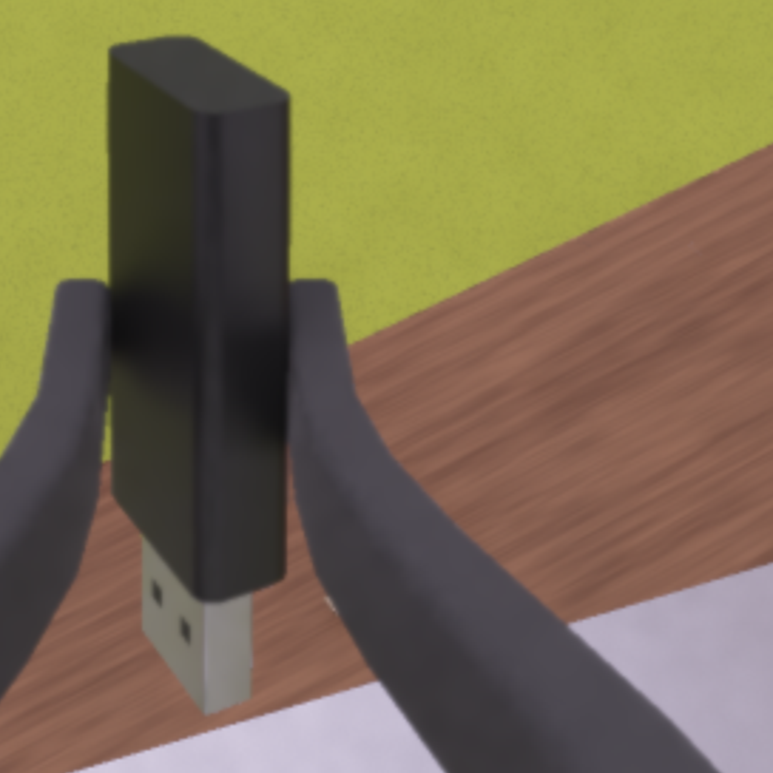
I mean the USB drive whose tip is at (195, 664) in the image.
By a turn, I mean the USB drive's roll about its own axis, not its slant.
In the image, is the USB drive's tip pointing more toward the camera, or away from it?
Away

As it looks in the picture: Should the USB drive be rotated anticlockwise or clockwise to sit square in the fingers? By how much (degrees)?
Clockwise, 27.4 degrees

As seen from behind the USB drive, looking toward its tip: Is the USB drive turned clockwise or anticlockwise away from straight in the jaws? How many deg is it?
Anticlockwise, 27.4 degrees

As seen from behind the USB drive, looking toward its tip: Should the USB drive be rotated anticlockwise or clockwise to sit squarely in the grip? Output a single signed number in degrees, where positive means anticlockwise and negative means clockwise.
-27.4

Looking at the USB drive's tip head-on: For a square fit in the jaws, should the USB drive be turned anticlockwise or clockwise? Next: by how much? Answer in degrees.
Anticlockwise, 27.4 degrees
